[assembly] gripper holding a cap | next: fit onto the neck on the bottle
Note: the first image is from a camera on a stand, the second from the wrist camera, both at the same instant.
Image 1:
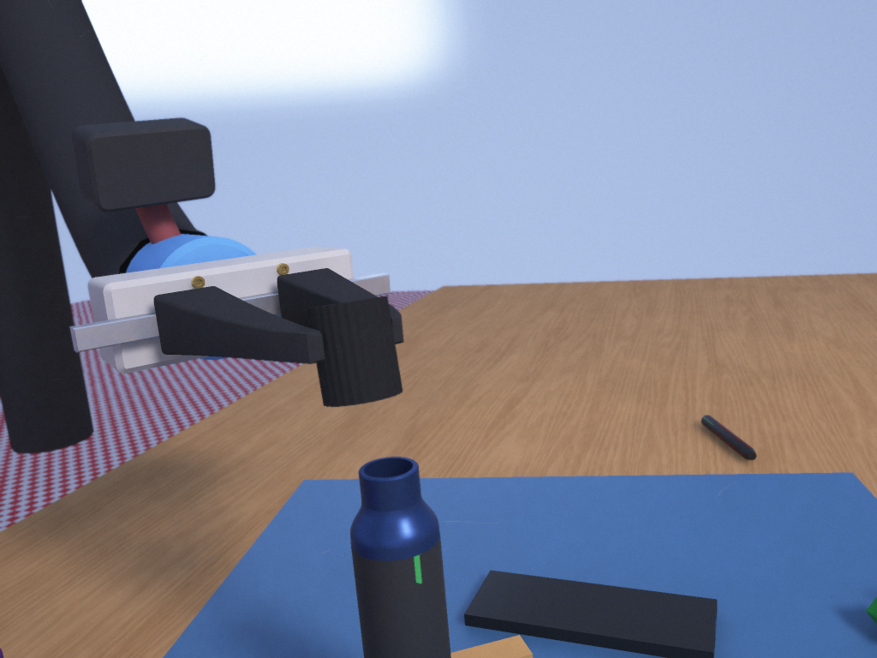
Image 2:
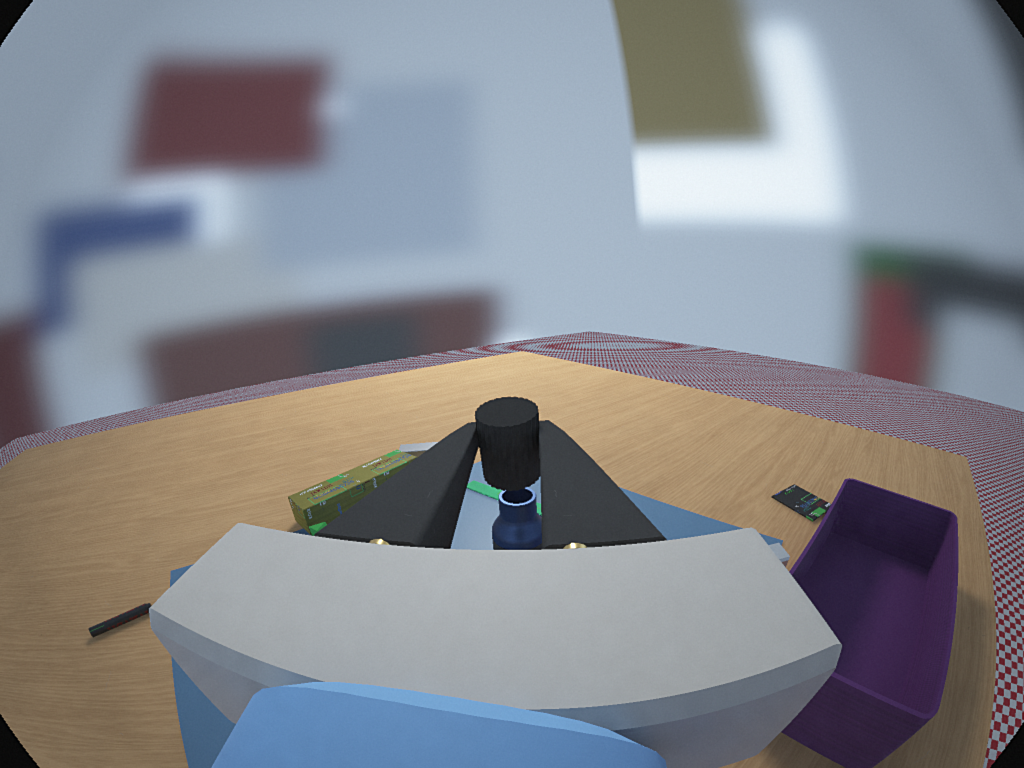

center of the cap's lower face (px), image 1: (363, 397)
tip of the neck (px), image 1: (388, 467)
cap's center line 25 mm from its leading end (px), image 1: (349, 314)
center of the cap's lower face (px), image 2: (512, 472)
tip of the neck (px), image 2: (517, 495)
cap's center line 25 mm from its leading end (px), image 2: (507, 419)
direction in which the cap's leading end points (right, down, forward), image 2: [0.07, 0.92, 0.40]
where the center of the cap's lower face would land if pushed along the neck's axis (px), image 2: (514, 509)
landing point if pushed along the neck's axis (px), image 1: (369, 456)
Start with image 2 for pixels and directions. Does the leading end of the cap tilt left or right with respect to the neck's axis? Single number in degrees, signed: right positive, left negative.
+2
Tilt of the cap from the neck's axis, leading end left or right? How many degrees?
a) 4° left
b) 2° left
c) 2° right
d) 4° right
c
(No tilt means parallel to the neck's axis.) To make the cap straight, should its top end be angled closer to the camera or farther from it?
It should be angled farther from the camera.
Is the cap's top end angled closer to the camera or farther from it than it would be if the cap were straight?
It's angled closer to the camera.
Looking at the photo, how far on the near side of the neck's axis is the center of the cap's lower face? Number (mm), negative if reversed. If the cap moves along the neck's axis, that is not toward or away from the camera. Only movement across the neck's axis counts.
+11.9
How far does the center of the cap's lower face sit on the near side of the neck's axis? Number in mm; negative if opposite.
+11.9
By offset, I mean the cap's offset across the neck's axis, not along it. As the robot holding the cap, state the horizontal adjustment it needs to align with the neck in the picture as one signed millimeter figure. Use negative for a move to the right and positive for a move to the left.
-1.5 mm
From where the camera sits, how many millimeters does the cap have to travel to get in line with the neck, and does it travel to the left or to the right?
1.5 mm, to the right
